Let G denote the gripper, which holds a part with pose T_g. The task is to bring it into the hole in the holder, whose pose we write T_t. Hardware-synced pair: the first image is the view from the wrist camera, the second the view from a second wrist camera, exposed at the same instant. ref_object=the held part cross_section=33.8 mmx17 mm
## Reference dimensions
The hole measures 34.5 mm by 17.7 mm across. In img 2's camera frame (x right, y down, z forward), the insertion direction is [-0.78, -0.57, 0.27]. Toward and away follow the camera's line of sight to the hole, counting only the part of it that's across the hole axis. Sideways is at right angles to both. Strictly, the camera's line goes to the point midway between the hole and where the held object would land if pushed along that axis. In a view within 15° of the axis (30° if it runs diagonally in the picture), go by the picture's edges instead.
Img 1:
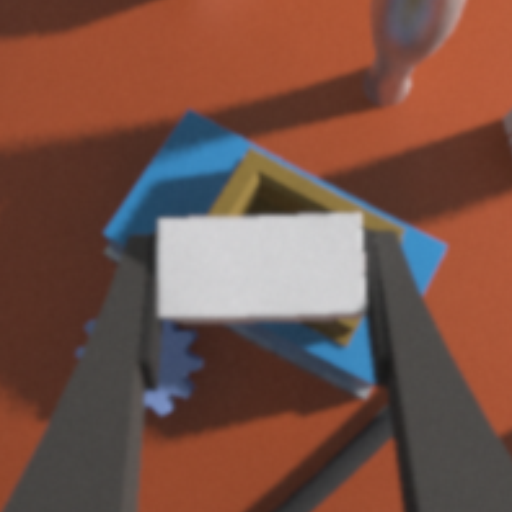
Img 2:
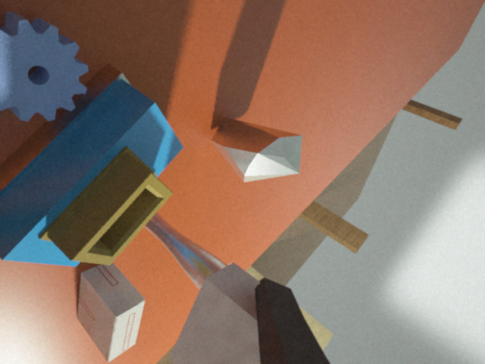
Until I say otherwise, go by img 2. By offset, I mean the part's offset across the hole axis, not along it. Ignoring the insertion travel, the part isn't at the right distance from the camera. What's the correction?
Move it farther from the camera.
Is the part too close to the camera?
Yes.
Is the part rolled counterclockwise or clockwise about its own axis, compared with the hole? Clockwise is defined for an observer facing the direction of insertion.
counterclockwise
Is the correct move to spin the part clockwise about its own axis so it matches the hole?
yes
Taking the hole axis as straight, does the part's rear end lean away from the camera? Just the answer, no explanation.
no
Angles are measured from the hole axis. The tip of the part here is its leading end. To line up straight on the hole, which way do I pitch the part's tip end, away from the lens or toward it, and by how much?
Toward the lens, 9°
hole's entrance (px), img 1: (299,236)
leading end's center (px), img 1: (269,279)
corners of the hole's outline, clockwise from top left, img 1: (259,179), (372,238), (341,294), (226,232)
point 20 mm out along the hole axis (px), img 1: (307,217)
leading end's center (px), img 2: (201,308)
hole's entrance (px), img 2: (129,222)
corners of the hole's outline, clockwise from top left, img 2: (147,189), (160,199), (113,253), (92,249)
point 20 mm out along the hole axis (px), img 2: (158,248)
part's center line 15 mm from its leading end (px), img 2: (235,338)
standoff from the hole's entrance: 55.4 mm
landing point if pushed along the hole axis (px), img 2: (98,212)
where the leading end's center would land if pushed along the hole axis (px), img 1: (256,319)
